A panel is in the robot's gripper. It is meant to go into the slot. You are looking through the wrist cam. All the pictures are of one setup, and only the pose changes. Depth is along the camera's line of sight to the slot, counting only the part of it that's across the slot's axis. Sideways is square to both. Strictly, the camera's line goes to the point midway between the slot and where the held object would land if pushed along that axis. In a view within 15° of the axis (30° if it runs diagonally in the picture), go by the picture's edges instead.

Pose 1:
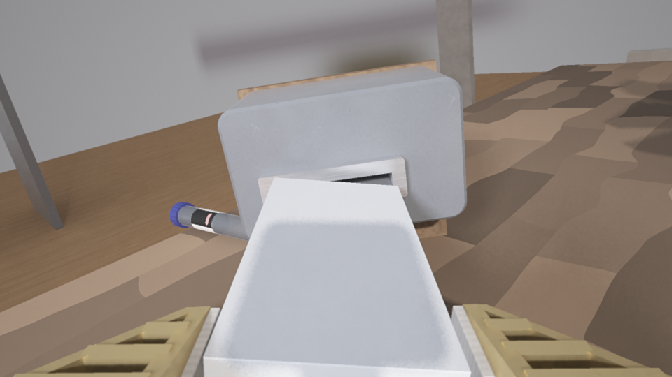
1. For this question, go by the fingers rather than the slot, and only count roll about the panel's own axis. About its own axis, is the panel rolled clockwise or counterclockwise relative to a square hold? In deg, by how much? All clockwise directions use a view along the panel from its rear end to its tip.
clockwise, 5°
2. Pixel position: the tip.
[335, 187]
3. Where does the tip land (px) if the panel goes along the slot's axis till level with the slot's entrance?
[335, 181]

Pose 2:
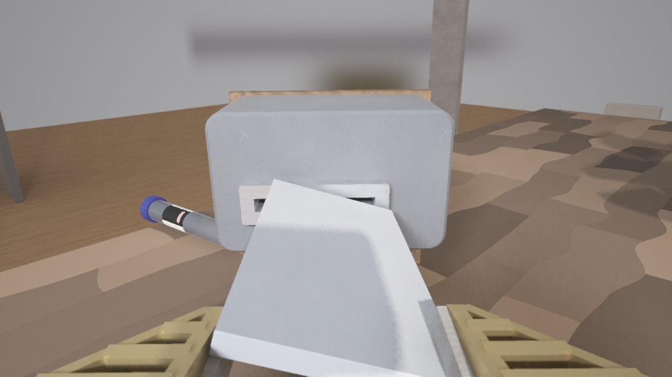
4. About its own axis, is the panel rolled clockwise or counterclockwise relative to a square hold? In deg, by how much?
clockwise, 17°
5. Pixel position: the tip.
[331, 200]
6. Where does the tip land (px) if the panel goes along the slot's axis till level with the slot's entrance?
[331, 198]

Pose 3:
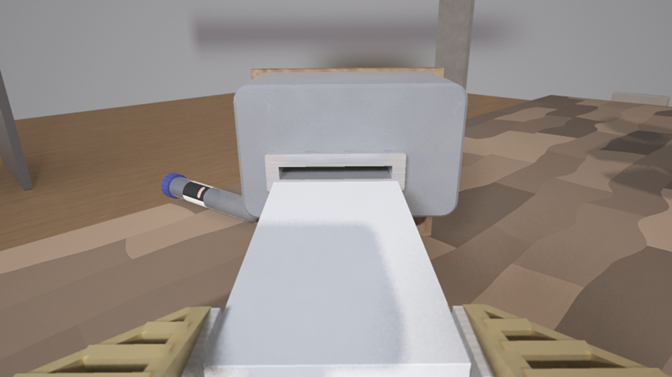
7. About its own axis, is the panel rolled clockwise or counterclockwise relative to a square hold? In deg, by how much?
0°
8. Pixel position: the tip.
[335, 187]
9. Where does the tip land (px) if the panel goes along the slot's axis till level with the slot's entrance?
[335, 172]

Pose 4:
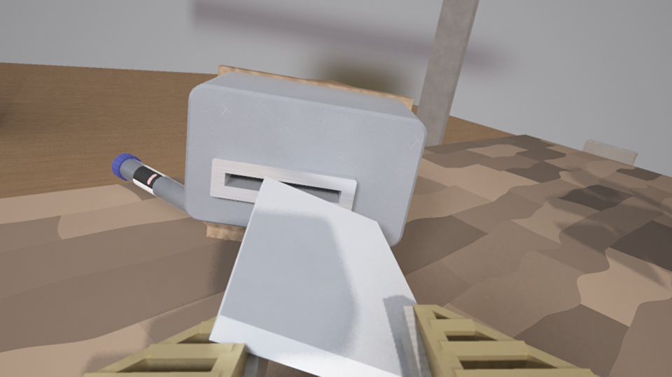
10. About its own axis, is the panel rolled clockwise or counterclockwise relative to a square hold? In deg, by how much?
clockwise, 25°
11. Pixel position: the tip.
[319, 205]
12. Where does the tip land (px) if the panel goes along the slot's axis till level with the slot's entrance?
[320, 194]

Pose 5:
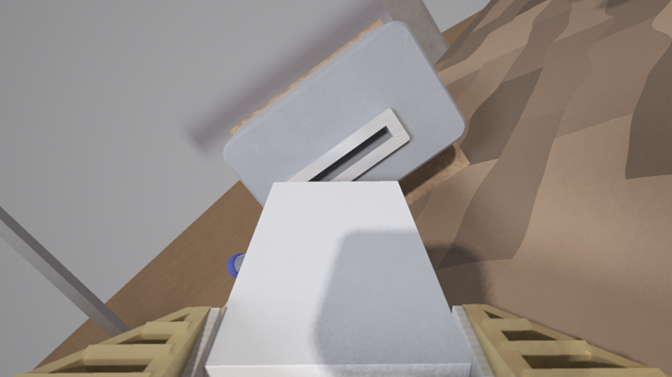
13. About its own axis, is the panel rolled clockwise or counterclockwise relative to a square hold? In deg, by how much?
0°
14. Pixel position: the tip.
[335, 187]
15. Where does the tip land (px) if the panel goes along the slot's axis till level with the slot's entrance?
[331, 172]

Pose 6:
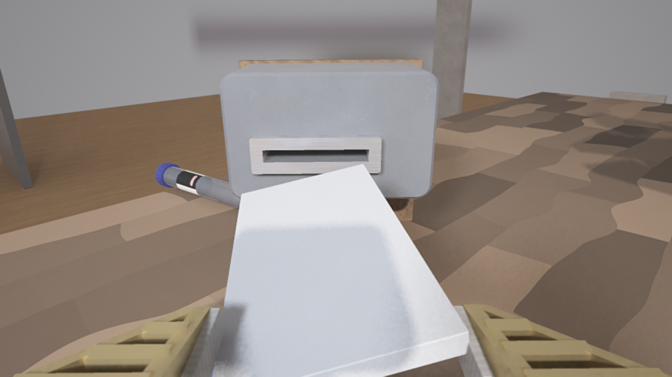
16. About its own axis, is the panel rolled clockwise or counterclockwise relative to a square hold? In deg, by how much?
counterclockwise, 11°
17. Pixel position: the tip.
[304, 184]
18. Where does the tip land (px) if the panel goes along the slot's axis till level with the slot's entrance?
[309, 159]

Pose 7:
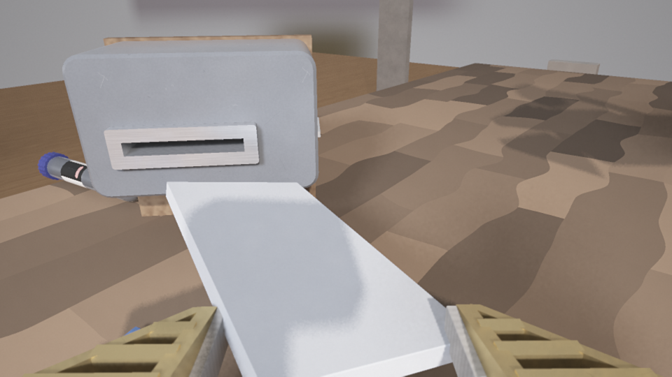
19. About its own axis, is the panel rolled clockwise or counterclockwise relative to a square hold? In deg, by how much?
clockwise, 12°
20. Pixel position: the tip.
[236, 188]
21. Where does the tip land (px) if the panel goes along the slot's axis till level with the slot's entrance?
[242, 161]

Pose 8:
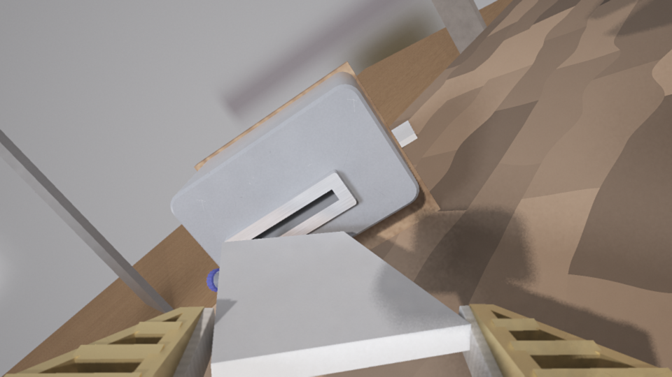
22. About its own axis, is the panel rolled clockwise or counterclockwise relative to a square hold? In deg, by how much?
counterclockwise, 2°
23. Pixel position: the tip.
[285, 242]
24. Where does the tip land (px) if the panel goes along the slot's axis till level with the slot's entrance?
[289, 223]
